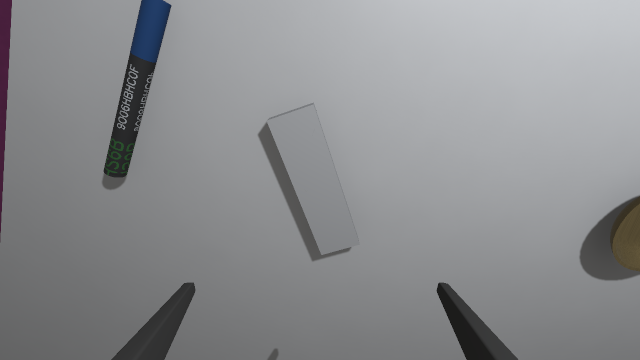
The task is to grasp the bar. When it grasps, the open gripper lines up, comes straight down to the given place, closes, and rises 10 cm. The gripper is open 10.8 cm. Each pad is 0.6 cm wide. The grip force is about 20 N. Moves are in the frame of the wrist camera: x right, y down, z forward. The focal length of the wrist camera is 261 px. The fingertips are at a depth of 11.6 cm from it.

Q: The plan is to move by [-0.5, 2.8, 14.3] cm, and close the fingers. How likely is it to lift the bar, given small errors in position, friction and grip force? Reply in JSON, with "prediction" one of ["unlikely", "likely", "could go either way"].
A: {"prediction": "unlikely"}

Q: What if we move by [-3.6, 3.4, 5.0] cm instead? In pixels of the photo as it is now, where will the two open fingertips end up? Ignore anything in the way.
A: [176, 307] and [346, 307]

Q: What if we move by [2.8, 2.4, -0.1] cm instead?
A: [257, 341] and [501, 341]
